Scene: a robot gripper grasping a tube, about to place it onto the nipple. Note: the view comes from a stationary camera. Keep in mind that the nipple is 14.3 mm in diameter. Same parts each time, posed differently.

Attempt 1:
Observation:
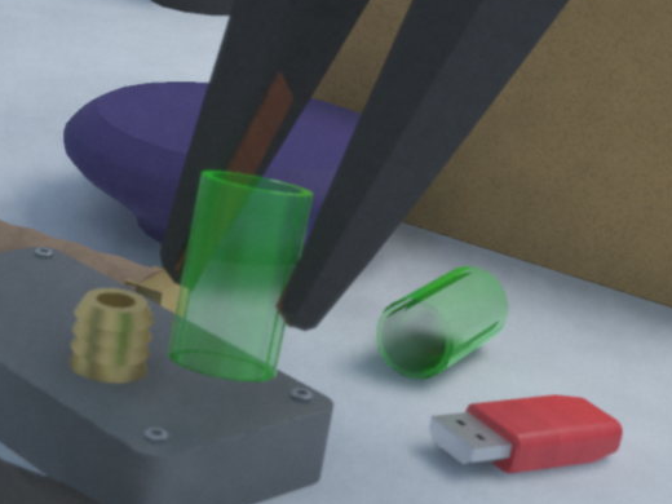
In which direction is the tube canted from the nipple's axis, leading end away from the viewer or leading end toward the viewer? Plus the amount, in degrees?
10° toward
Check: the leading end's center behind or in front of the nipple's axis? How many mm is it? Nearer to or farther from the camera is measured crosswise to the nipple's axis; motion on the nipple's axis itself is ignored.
26.5 mm in front
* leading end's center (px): x=221, y=365
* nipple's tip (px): x=116, y=300

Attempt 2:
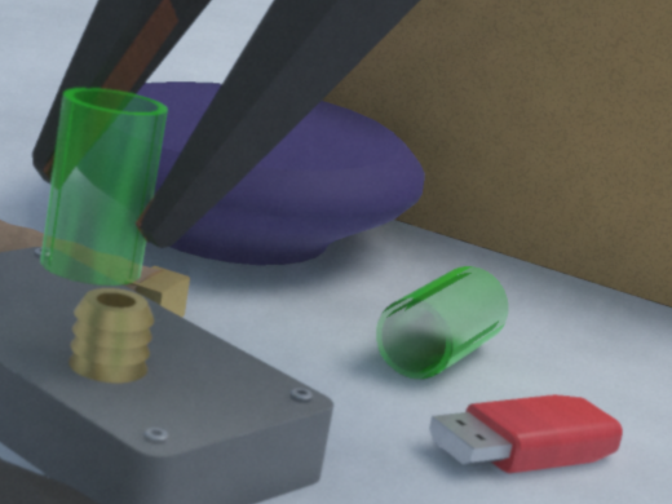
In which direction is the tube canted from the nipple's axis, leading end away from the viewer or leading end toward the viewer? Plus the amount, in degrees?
3° toward
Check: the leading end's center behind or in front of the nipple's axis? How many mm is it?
0.7 mm in front
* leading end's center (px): x=90, y=268
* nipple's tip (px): x=116, y=300

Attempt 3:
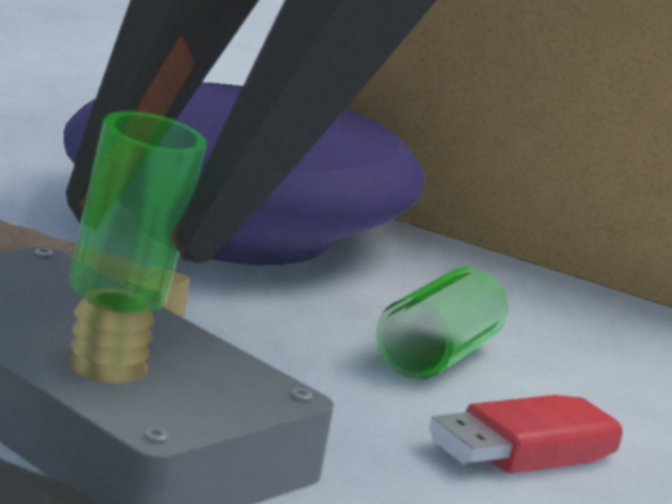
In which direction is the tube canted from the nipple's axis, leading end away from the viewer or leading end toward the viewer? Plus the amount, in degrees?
3° away
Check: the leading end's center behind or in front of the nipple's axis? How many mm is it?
0.1 mm in front
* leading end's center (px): x=117, y=290
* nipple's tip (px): x=116, y=300

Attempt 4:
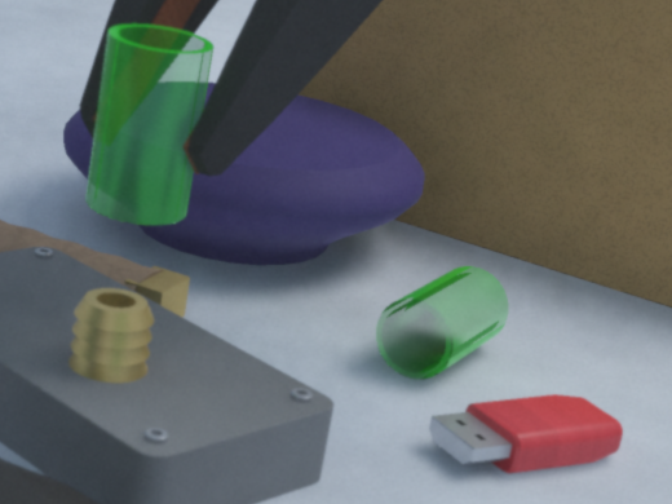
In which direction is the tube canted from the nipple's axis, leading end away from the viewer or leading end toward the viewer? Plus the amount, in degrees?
1° away
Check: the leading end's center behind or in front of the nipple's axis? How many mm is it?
2.3 mm behind
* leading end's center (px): x=135, y=207
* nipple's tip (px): x=116, y=300

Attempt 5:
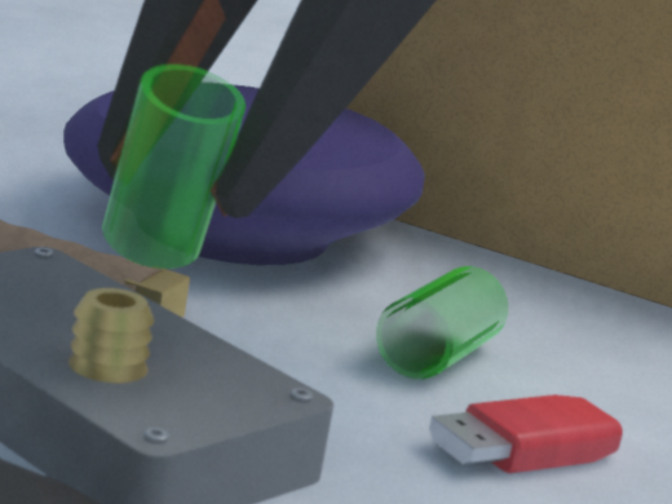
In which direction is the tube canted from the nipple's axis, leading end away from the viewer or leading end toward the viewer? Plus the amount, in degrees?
16° away
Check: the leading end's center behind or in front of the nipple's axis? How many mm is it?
2.9 mm behind
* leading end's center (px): x=151, y=238
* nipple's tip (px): x=116, y=300

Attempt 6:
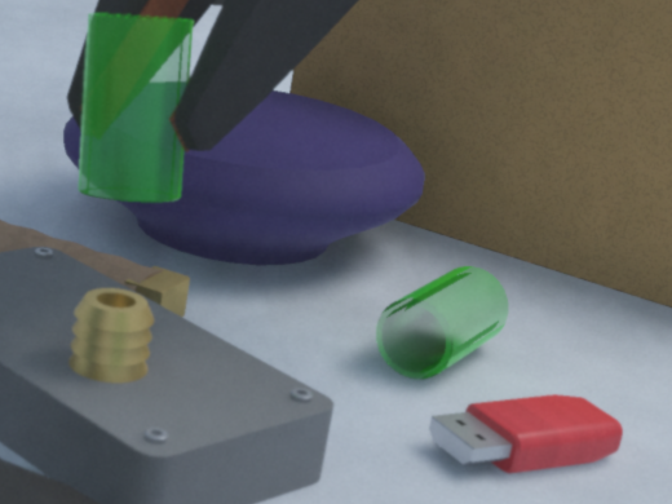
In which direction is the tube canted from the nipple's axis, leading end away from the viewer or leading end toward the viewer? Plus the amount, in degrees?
10° toward
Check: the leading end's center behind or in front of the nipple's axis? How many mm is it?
0.0 mm
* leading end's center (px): x=129, y=194
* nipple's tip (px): x=116, y=300
